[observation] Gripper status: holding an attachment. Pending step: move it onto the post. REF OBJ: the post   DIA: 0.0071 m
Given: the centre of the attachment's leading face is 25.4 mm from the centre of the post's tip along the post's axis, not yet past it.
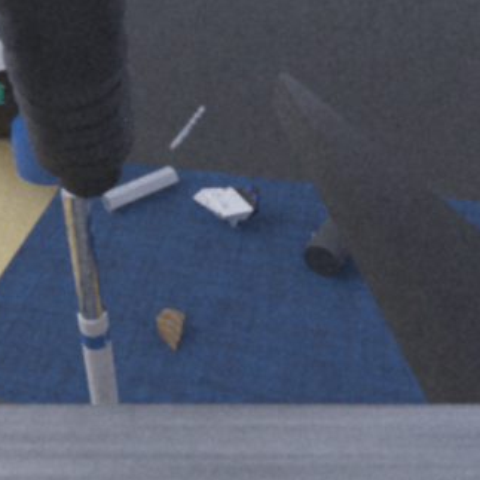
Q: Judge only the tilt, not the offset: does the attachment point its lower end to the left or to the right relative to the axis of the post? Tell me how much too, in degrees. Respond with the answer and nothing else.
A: right, 2 deg

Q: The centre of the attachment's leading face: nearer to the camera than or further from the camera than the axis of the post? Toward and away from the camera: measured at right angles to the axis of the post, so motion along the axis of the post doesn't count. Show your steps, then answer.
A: Lower end at (89, 169), post at (74, 189)
Gap along the axis ≈ 25.4 mm
Pushed straight on, it lands at (101, 262)
Its miss has a component of 76.0 px nearer to the camera
Scale that way ≈ 2.52 px/mm
Offset = 76.0 / 2.52 = 30.2 mm
=> nearer

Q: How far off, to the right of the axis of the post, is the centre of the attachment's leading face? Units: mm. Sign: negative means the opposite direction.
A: 4.1

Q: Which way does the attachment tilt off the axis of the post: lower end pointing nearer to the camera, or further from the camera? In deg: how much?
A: further, 25 deg

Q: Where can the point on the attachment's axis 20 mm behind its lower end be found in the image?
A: (78, 113)

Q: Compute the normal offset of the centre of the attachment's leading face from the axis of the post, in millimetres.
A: 30.4 mm
